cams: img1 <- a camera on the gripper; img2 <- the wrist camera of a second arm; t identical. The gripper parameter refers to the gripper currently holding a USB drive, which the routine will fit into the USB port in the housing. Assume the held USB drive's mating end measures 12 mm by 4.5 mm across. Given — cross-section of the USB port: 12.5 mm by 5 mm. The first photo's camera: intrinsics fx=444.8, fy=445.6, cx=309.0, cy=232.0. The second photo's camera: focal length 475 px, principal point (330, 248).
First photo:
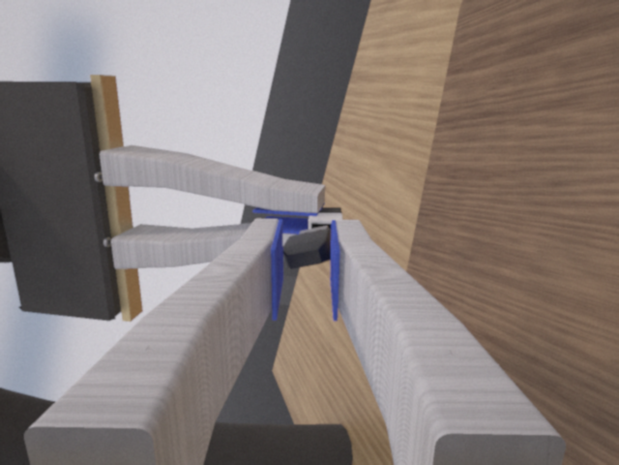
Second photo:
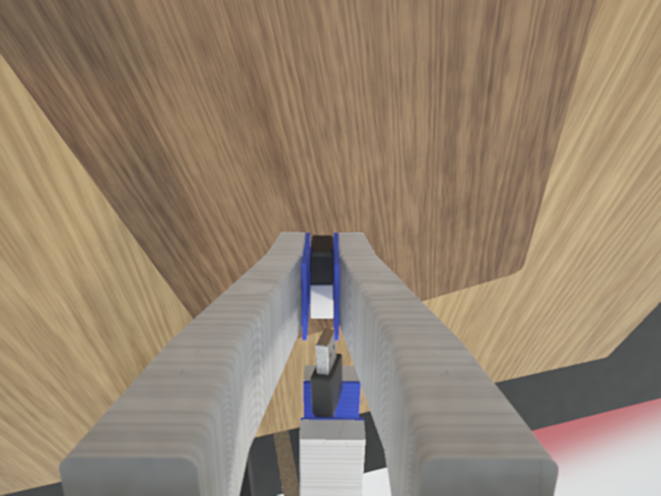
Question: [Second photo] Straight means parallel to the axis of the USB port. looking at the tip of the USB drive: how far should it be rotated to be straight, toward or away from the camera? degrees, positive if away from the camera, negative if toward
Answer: -5°
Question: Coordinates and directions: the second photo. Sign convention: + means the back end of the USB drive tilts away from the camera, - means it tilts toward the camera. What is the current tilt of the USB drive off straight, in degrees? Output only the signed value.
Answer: -5
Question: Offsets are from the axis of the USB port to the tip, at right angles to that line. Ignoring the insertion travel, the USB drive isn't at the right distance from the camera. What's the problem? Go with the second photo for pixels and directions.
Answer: It's too close to the camera.
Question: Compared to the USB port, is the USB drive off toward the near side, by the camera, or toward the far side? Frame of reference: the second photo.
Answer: Toward the near side, 4 mm.
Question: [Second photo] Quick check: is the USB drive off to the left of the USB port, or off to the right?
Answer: It's off to the right.
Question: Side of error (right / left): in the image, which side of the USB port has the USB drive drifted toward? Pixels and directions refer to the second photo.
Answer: Right
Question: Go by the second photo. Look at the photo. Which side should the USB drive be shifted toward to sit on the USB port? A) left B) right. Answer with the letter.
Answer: A
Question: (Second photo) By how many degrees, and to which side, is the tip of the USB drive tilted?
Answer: 2° to the left
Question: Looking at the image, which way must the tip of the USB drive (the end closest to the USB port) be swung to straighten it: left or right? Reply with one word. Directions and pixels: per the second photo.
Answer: right
